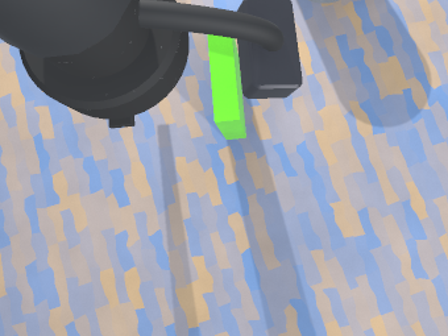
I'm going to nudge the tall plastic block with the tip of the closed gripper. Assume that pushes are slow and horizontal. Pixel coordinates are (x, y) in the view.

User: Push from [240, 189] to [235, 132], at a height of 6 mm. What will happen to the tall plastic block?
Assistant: It slides along with almost no turn.
